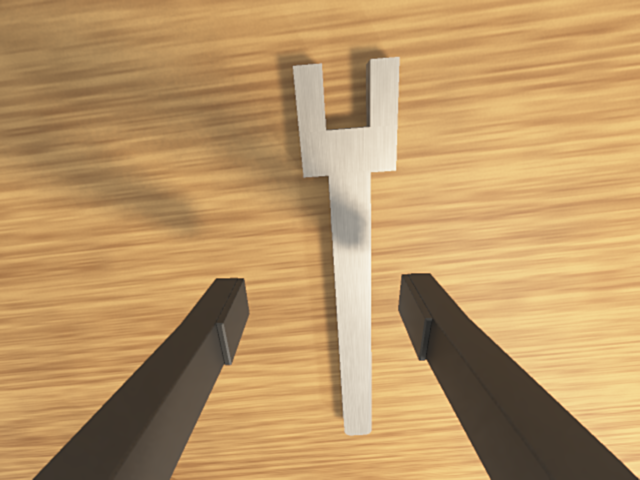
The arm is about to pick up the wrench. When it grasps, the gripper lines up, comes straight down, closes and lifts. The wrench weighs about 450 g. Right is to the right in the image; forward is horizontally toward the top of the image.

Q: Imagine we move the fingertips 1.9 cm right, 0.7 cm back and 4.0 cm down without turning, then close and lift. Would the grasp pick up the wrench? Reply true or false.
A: true
